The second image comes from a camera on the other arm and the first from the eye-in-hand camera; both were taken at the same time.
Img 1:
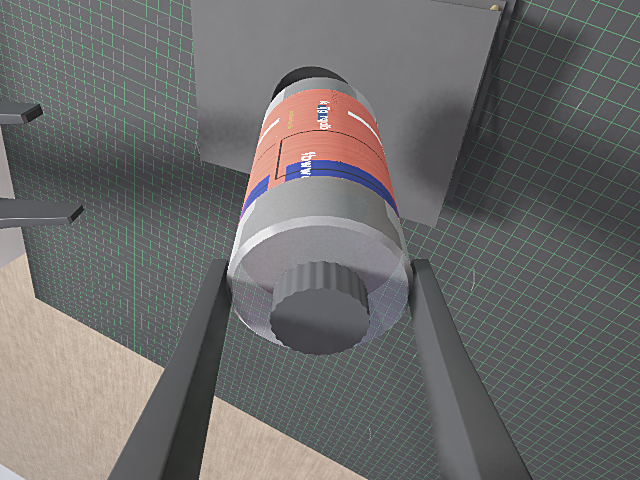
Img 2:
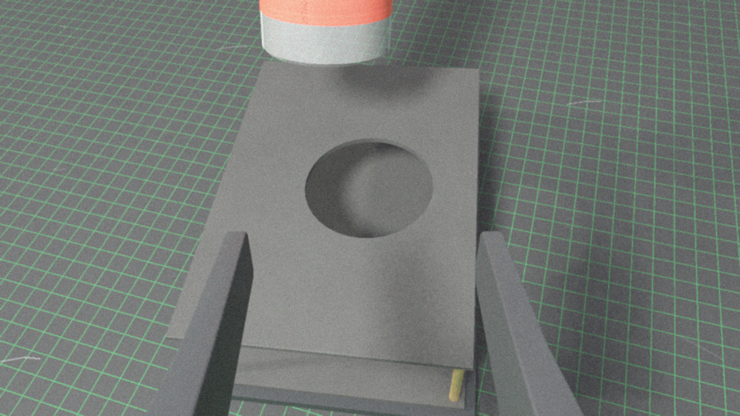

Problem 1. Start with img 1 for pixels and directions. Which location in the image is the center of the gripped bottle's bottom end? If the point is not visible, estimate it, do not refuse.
(319, 133)
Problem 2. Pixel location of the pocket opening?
(315, 118)
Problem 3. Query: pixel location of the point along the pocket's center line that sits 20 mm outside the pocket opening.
(304, 127)
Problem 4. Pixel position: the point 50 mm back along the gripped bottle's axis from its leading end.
(319, 179)
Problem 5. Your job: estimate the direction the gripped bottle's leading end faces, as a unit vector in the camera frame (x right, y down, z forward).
[0.00, -0.62, 0.79]
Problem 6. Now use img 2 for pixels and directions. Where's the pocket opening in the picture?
(368, 184)
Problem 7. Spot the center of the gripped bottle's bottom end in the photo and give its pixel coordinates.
(326, 47)
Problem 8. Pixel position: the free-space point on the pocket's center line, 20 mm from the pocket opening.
(366, 161)
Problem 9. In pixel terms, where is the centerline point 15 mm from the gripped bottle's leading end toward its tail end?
(326, 17)
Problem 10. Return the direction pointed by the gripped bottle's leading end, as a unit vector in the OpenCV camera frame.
[-0.03, 0.85, 0.53]
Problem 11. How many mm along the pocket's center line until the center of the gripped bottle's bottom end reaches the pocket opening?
70.1 mm
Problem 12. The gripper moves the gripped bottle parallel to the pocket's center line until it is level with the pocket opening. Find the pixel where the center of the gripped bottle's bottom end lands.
(339, 144)
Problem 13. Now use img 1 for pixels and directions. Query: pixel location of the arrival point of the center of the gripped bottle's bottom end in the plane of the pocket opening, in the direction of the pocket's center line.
(358, 98)
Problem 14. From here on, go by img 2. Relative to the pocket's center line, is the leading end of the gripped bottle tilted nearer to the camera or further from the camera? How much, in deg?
nearer, 21 deg
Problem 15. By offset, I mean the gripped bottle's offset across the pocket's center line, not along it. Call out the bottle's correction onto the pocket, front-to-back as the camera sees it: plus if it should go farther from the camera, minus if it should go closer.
-32.9 mm
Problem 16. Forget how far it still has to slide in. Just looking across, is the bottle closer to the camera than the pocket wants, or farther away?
farther away
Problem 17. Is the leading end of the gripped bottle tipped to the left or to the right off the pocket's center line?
left
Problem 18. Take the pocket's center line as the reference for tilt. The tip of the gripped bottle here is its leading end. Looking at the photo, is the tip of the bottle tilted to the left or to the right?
To the left.
